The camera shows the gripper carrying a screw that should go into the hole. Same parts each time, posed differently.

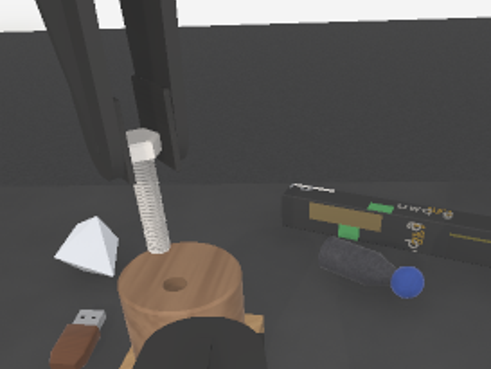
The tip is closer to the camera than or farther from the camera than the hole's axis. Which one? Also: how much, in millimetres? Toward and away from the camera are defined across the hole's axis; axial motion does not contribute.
closer, 0.9 mm
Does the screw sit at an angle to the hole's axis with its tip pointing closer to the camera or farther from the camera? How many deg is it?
farther, 1 deg
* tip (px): [159, 248]
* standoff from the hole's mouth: 16.9 mm

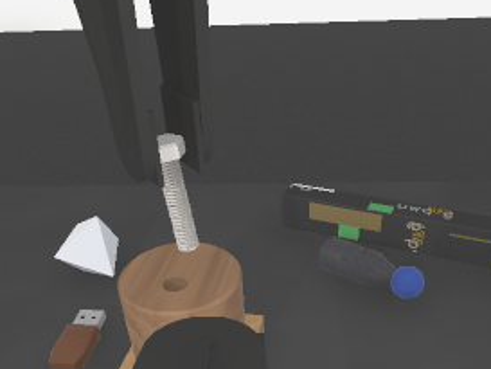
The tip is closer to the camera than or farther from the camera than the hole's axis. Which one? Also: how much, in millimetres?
farther, 7.9 mm
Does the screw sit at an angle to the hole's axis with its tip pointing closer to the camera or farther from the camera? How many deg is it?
closer, 4 deg
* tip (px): [188, 246]
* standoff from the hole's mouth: 10.5 mm

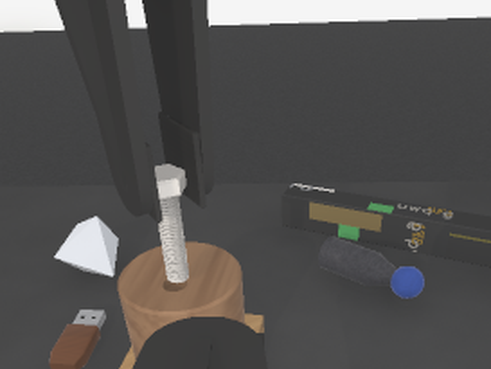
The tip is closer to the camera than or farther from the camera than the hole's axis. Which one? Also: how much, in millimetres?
closer, 3.9 mm
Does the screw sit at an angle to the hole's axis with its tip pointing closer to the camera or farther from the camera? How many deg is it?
farther, 1 deg
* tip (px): [178, 276]
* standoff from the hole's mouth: 5.8 mm

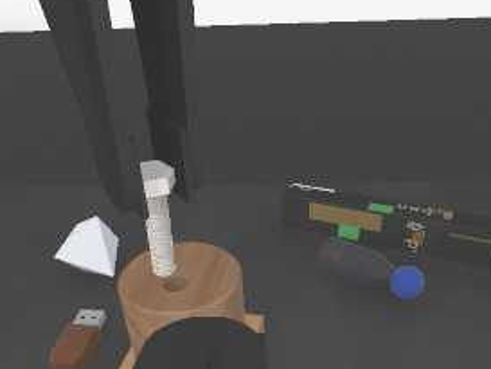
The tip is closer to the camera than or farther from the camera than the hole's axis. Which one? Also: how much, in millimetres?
closer, 1.3 mm
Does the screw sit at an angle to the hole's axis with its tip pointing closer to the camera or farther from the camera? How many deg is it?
farther, 7 deg
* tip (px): [164, 269]
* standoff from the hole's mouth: 8.1 mm

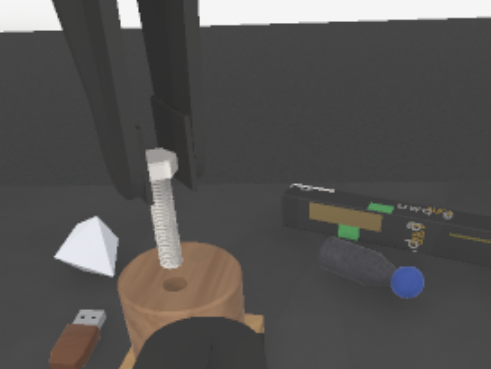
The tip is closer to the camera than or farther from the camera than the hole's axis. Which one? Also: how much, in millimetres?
0.0 mm
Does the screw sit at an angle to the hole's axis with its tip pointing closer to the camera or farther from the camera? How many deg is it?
0 deg
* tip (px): [171, 262]
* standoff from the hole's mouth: 9.5 mm
